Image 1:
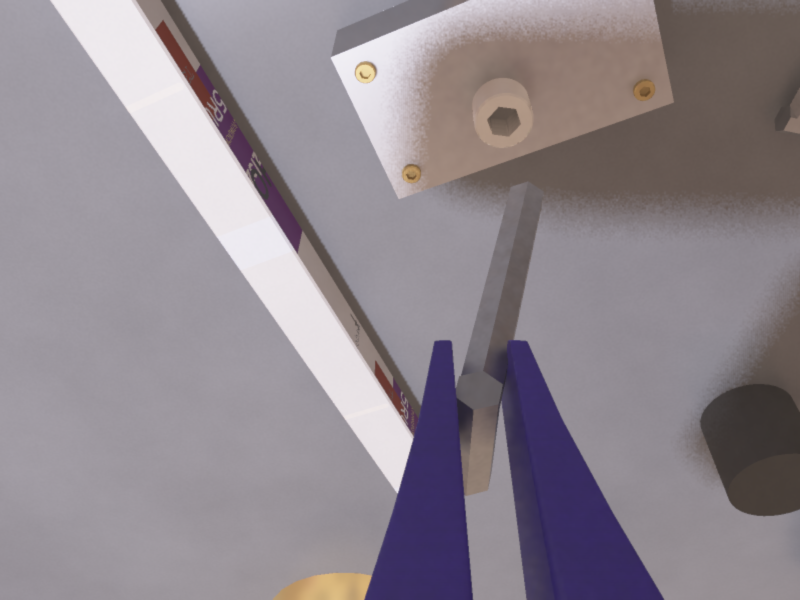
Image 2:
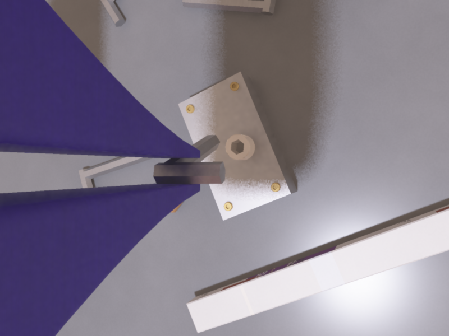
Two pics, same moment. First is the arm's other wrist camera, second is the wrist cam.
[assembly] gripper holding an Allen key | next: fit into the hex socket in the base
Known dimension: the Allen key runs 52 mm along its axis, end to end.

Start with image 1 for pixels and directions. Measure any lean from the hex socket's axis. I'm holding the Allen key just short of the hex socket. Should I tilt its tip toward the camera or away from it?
Away from the camera.
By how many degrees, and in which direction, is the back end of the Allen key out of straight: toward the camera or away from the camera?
2°, away from the camera
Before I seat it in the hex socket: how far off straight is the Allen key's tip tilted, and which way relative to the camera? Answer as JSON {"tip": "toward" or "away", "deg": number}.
{"tip": "toward", "deg": 2}
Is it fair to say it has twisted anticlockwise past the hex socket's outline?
No
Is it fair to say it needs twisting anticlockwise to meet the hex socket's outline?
Yes
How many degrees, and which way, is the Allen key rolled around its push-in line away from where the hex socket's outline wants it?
23° clockwise.
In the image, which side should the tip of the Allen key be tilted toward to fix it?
Left
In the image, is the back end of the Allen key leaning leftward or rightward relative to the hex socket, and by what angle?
Leftward, 15°
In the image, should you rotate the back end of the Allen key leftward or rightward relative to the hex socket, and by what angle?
Rightward, 15°
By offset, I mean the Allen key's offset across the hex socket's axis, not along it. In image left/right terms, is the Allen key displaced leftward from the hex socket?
No
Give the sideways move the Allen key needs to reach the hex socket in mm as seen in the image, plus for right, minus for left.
-1 mm
